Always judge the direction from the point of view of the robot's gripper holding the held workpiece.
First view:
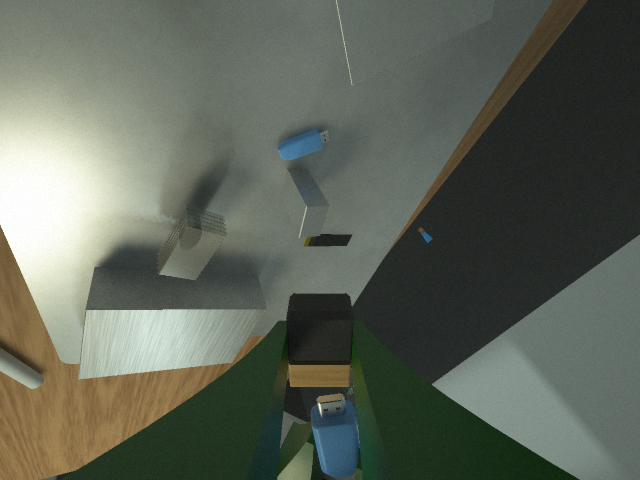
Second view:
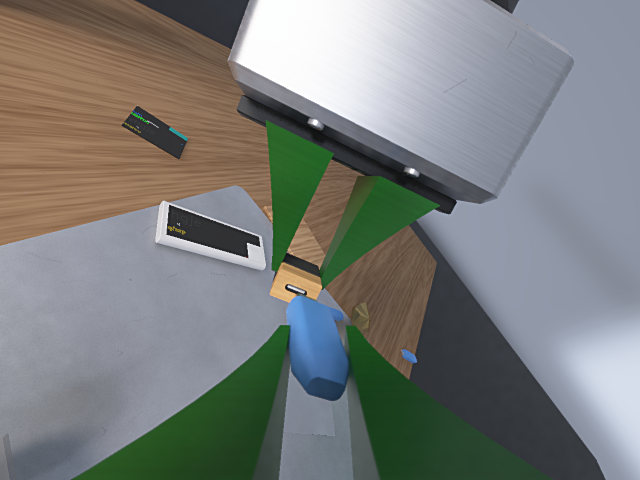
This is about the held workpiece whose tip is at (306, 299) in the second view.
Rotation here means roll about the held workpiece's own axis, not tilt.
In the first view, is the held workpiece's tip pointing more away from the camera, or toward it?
Toward

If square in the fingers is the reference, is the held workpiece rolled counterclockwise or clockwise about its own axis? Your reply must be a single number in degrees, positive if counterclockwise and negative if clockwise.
-27
